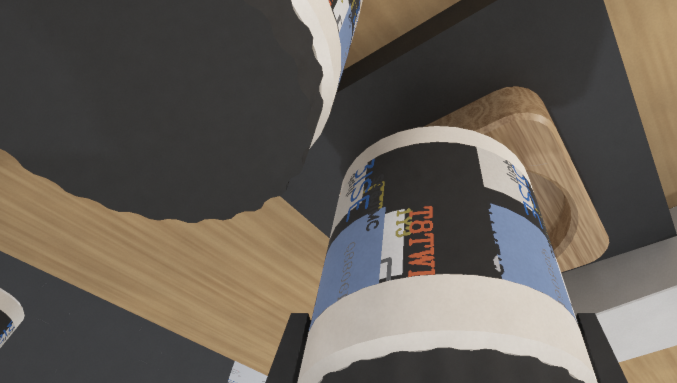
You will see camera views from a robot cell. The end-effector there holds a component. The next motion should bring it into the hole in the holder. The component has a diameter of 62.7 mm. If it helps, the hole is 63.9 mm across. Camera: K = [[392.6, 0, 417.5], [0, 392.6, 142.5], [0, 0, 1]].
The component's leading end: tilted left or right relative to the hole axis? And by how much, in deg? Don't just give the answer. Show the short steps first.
Leading end at (435, 199)
50 mm back along its center line: (442, 351)
If it were straight, that would be at (444, 352)
The difference has a component of 1.9 px left
At about 4.23 px/mm, that's 1.9 / 4.23 = 0.4 mm
Its back end leans asin(0.4 / 50) = 0° that way
=> 0°
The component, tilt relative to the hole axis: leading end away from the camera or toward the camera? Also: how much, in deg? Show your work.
Leading end at (435, 199)
50 mm back along its center line: (442, 351)
If it were straight, that would be at (444, 352)
The difference has a component of 1.2 px toward the camera
At about 2.01 px/mm, that's 1.2 / 2.01 = 0.6 mm
Its back end leans asin(0.6 / 50) = 1° that way, so its leading end points away from the camera
=> away, 1°
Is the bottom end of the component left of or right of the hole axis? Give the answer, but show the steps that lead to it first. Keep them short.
Leading end at (435, 199), hole at (487, 233)
Gap along the axis ≈ 4.5 mm
Pushed straight in, it lands at (434, 189)
Its miss has a component of 46.6 px left
Scale that way ≈ 2.76 px/mm
Offset = 46.6 / 2.76 = 16.9 mm
=> left
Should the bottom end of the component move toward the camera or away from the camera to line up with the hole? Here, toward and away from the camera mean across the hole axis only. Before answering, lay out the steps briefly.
Leading end at (435, 199), hole at (487, 233)
Gap along the axis ≈ 4.5 mm
Pushed straight in, it lands at (434, 189)
Its miss has a component of 49.5 px toward the camera
Scale that way ≈ 1.86 px/mm
Offset = 49.5 / 1.86 = 26.6 mm
=> away
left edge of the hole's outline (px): (405, 242)
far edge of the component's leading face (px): (445, 253)
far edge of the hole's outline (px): (491, 280)
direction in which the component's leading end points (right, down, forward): [0.00, -0.60, 0.80]
